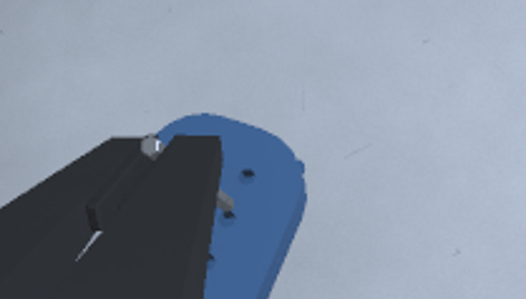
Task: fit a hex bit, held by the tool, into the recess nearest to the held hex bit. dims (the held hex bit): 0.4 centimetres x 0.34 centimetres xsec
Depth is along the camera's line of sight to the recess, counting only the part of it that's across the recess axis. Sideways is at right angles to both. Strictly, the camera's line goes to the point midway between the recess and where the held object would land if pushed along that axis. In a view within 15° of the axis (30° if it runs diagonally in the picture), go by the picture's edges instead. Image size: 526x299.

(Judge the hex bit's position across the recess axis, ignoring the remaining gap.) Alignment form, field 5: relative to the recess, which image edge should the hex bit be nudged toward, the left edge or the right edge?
Left edge
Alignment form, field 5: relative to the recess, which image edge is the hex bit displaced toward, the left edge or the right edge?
Right edge
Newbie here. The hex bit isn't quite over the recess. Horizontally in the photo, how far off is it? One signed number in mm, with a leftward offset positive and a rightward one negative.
-1.9 mm
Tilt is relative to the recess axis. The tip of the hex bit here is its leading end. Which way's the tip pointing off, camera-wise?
Away from the camera.
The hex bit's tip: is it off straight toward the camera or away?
Away, by 8°.
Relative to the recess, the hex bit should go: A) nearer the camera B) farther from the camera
A
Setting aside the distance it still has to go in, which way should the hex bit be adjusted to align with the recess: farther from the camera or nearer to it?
Nearer
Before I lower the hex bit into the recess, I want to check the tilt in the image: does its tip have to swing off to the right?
No
